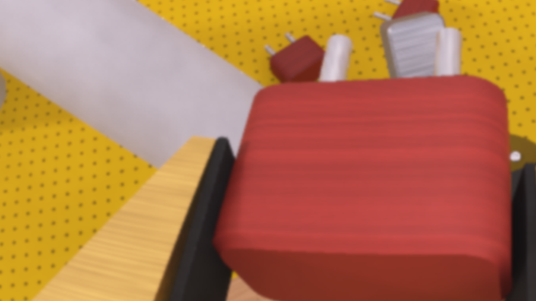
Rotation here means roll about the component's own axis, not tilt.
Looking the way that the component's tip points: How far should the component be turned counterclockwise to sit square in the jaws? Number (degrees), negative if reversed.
-11
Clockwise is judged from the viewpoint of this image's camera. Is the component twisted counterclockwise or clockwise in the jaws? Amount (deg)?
Counterclockwise, 11°
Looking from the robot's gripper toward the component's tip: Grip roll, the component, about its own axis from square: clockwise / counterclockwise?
Counterclockwise
